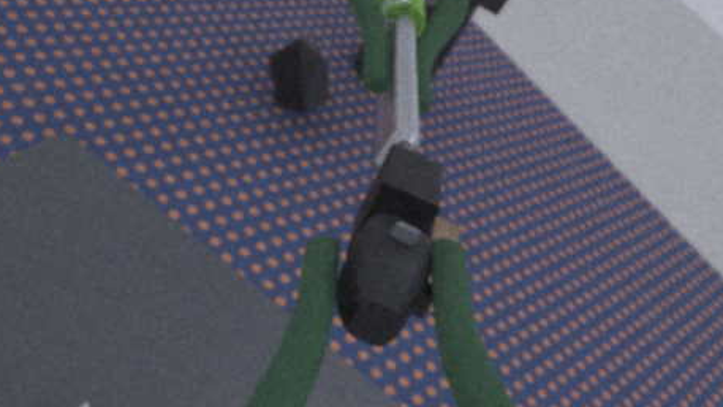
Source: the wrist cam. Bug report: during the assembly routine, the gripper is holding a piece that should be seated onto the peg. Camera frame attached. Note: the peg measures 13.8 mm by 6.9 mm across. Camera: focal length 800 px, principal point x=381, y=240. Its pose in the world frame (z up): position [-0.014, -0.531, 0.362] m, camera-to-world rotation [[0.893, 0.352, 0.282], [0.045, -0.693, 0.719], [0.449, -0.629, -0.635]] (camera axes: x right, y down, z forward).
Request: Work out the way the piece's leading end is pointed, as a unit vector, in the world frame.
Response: [0.16, 0.97, -0.19]
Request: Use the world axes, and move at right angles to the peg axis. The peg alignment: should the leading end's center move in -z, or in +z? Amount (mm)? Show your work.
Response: Move right ≈ -0.7 mm, along [0.89, 0.03, 0.46]
Move away from the camera ≈ 1.4 mm, along [0.46, -0.06, -0.89]
z: -0.7 × 0.46 + 1.4 × -0.89 = -1.6 mm
Answer: 1.6 mm -z
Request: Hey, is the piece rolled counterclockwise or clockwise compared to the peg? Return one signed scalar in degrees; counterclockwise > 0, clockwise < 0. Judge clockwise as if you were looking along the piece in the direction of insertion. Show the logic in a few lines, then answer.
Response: Across its leading end, its midline runs from x=374, y=178 to x=425, y=201
Matched to the peg, that would run from x=375, y=176 to x=424, y=203
So it's rolled about 5° counterclockwise
Answer: 5
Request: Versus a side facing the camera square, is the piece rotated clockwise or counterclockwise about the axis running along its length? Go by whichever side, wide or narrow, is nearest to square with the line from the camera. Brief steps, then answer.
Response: Across its leading end, its midline runs from x=374, y=178 to x=425, y=201
Square to the camera, that would run from x=372, y=184 to x=427, y=195
So it's rolled about 15° clockwise
Answer: Clockwise
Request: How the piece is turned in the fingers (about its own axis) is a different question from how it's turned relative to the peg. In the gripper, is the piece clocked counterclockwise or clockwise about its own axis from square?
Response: Clockwise
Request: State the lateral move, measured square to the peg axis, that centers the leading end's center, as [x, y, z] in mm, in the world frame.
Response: [0.0, -0.1, -1.5]
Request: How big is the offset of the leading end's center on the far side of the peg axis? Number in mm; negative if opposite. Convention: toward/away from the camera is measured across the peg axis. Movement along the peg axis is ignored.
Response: -1.4
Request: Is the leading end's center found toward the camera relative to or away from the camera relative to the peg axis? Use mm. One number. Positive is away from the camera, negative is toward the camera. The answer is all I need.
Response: -1.4
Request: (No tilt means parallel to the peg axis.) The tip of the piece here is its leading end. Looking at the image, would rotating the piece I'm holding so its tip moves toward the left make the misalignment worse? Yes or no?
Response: No
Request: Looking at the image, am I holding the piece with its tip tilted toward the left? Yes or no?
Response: No
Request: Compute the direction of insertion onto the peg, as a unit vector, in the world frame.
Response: [0.00, 1.00, -0.06]
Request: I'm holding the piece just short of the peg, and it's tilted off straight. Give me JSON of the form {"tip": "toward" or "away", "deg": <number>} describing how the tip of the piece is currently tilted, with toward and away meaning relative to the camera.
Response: {"tip": "away", "deg": 11}
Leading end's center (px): x=399, y=190
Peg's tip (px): x=396, y=157
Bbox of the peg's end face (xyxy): [383, 140, 410, 173]
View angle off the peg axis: 35°
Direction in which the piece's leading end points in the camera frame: [0.10, -0.49, 0.87]
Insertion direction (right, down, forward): [0.02, -0.65, 0.76]
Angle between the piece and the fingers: 8°
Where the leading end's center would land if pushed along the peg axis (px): x=399, y=152
